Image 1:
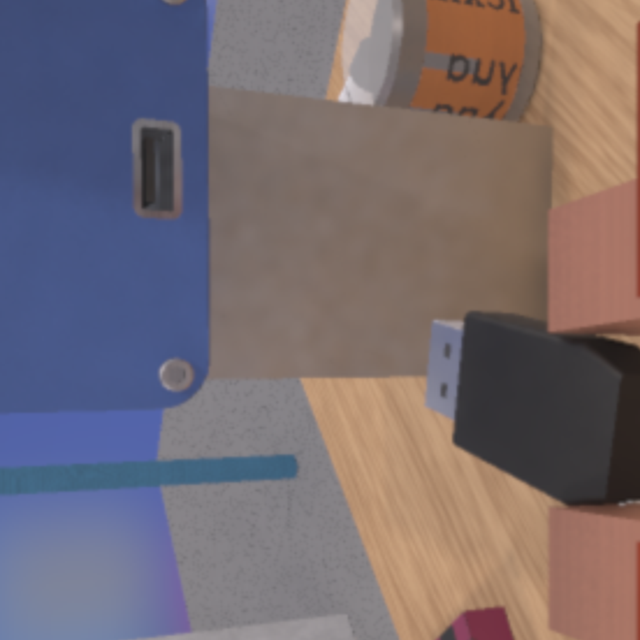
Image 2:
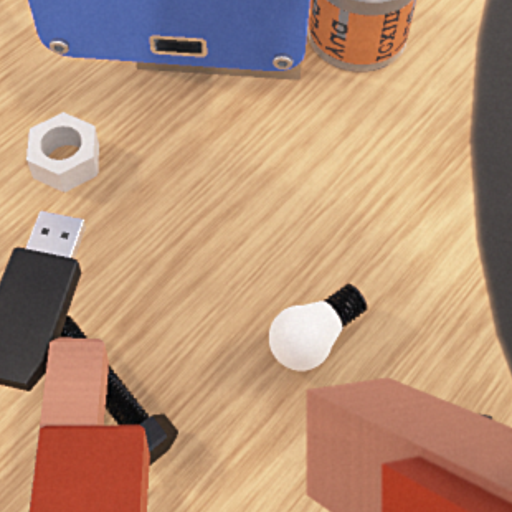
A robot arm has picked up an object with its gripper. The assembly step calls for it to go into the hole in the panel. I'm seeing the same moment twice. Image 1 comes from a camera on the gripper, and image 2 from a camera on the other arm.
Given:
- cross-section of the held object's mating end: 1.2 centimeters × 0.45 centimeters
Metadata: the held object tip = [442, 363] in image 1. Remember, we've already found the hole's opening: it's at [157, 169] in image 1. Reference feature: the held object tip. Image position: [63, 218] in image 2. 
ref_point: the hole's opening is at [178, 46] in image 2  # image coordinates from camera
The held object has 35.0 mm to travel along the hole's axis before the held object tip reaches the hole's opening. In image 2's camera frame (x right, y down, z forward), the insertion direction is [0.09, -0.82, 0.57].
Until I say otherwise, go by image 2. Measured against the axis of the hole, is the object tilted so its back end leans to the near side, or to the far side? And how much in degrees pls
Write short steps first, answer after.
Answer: Tip at [63, 218]
30 mm back along its center line: [24, 323]
If it were straight, that would be at [38, 325]
The difference has a component of 1.5 px to the far side
At about 1.51 px/mm, that's 1.5 / 1.51 = 1.0 mm
Its back end leans asin(1.0 / 30) = 2° that way, so its tip points to the near side
Answer: 2° to the far side
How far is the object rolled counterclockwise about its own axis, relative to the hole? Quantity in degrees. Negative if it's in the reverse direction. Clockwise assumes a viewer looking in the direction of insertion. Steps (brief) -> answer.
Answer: Across its tip, its midline runs from [41, 214] to [85, 223]
Matched to the hole, that would run from [41, 214] to [85, 222]
So it's rolled about 2° clockwise
Answer: -2
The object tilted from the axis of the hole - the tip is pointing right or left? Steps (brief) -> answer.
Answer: Tip at [63, 218]
30 mm back along its center line: [24, 323]
If it were straight, that would be at [38, 325]
The difference has a component of 14.2 px left
At about 4.16 px/mm, that's 14.2 / 4.16 = 3.4 mm
Its back end leans asin(3.4 / 30) = 7° that way, so its tip points right
Answer: Right
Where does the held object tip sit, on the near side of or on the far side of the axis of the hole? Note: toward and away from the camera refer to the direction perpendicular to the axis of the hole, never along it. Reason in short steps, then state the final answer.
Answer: Image 2: tip at [63, 218], hole at [178, 46]
Image 1: tip at [442, 363], hole at [157, 169]
Let g be the gap along the axis, d the offset away from image 2's camera, and s the offset to the right in image 2
s ≈ -20.1 mm
In image 2 it looks 49.9 mm out along the axis: 0.76 g + 0.64 d + 0.04 s = 49.9
In image 1 it looks 41.4 mm across the axis (down is positive): 0.77 d - 0.63 s = 41.4
Solving: g = 35.3 mm, d = 37.3 mm
Answer: Far side
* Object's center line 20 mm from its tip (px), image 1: [513, 391]
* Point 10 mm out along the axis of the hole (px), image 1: [169, 161]
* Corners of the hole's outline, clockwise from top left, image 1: [140, 126], [173, 129], [174, 211], [141, 209]
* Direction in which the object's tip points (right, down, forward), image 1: [-0.45, -0.21, 0.86]
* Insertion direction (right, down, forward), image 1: [-0.45, -0.10, 0.89]
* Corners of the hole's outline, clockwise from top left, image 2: [153, 38], [202, 41], [202, 54], [155, 50]
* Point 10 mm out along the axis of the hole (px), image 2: [173, 76]
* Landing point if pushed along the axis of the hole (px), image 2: [88, 112]
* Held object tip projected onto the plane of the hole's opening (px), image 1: [353, 354]
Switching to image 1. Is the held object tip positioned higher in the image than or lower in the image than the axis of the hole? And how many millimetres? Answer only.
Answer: 32.9 mm lower
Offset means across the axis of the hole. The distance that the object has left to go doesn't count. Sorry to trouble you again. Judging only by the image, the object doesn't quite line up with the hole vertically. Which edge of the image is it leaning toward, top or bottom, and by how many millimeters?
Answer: Bottom, 32.9 mm
